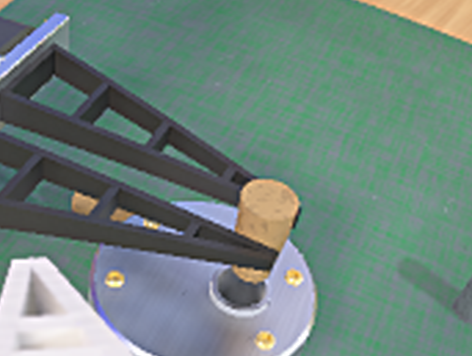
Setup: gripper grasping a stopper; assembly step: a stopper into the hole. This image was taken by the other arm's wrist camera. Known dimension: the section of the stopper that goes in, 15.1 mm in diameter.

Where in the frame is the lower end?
(251, 267)

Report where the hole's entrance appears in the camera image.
(241, 286)

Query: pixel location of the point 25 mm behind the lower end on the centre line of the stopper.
(268, 206)

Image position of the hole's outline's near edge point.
(236, 305)

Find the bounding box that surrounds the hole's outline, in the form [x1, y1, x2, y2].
[216, 266, 266, 306]

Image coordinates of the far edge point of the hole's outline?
(246, 268)

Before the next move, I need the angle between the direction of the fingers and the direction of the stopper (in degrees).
90°

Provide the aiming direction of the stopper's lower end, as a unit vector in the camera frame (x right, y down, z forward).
[-0.08, 0.61, 0.79]

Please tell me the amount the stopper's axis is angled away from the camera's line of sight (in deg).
43°

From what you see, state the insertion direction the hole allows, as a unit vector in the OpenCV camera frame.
[-0.08, 0.61, 0.79]

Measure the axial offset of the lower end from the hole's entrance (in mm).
10 mm

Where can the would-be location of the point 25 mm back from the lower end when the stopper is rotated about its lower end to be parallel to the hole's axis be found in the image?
(267, 207)

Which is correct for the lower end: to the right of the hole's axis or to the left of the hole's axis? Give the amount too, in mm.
Right, 1 mm

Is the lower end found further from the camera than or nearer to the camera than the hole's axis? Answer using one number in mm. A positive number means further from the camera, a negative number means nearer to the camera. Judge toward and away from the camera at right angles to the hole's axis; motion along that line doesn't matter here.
0
